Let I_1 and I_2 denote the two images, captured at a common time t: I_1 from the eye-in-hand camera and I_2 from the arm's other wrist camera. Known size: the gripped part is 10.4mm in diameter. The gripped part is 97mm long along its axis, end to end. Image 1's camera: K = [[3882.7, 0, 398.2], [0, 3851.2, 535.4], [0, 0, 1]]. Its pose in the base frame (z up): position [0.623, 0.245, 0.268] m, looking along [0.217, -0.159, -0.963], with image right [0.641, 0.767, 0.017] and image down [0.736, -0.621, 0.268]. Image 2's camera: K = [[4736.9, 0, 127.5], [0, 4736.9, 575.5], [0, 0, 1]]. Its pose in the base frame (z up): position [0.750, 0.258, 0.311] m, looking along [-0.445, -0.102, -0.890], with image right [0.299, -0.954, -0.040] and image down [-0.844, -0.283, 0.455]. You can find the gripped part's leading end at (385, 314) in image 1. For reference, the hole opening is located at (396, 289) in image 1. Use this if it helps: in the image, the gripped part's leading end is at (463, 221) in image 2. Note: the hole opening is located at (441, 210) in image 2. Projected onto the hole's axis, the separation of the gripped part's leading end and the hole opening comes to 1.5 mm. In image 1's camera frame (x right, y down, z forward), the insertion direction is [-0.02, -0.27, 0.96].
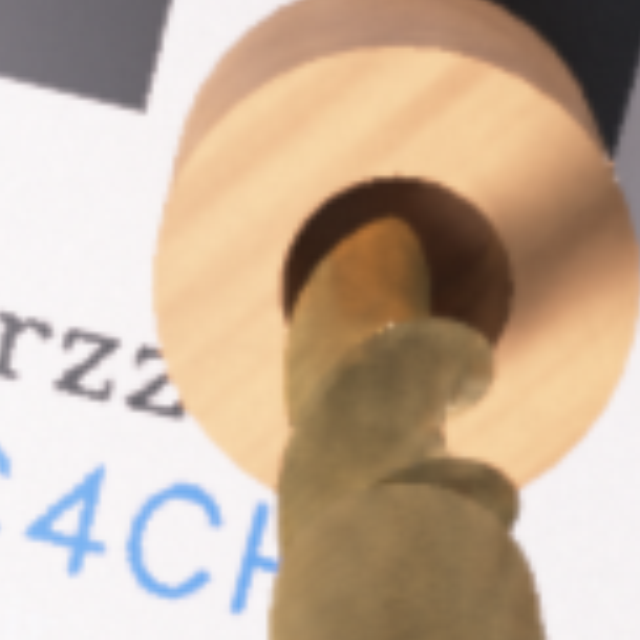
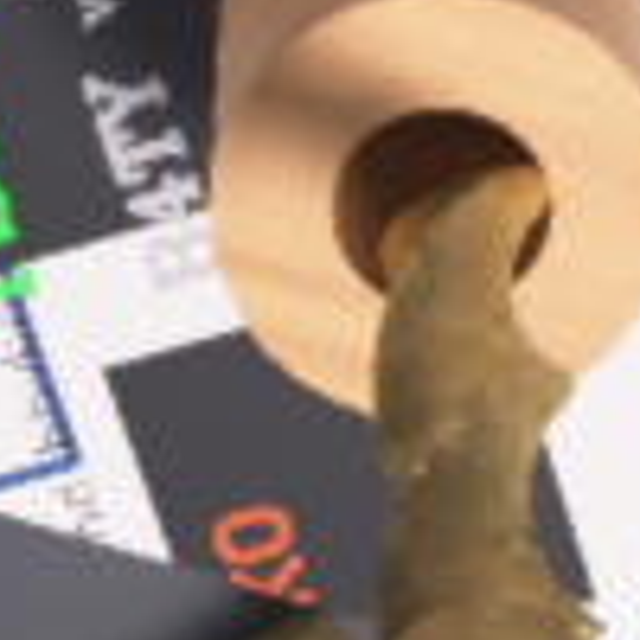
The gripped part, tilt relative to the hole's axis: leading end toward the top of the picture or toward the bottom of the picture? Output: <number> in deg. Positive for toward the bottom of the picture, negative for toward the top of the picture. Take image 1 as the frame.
0
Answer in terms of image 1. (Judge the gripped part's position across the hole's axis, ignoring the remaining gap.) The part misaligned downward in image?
Yes
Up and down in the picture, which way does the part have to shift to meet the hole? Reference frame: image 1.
Up
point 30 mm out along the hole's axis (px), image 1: (408, 427)
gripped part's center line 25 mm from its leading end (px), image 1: (392, 429)
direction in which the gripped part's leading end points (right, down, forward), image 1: [-0.02, -0.27, 0.96]
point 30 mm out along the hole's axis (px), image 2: (453, 446)
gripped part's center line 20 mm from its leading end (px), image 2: (472, 374)
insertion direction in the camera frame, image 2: [0.04, -0.45, 0.89]
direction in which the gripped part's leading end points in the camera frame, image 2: [0.04, -0.46, 0.89]
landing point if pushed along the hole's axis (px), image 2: (463, 210)
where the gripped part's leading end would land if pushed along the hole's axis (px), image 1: (385, 308)
